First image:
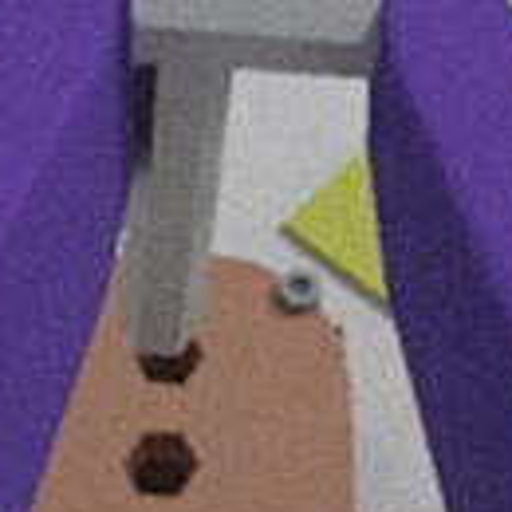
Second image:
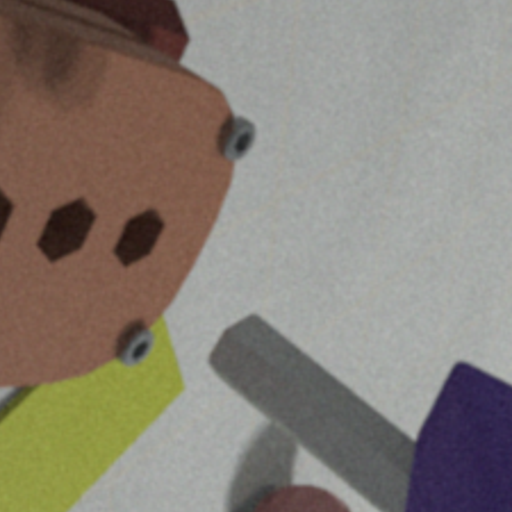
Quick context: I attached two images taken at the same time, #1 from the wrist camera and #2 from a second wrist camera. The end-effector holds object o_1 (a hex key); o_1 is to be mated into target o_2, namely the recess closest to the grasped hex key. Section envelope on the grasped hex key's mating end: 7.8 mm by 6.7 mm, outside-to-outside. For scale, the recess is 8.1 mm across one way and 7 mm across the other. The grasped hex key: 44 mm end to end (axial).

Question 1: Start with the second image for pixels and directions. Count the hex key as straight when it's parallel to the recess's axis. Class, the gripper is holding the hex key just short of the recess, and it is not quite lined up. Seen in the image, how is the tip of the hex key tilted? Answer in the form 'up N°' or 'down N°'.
up 4°

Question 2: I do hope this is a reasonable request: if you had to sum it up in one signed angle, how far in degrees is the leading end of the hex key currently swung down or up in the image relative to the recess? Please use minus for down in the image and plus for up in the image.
+4°

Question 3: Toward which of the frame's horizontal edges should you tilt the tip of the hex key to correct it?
Toward the bottom edge

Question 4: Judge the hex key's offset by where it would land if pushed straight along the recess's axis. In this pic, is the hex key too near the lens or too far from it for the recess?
Too far

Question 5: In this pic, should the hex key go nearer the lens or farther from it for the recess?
Nearer

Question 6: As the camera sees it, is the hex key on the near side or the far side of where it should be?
the far side
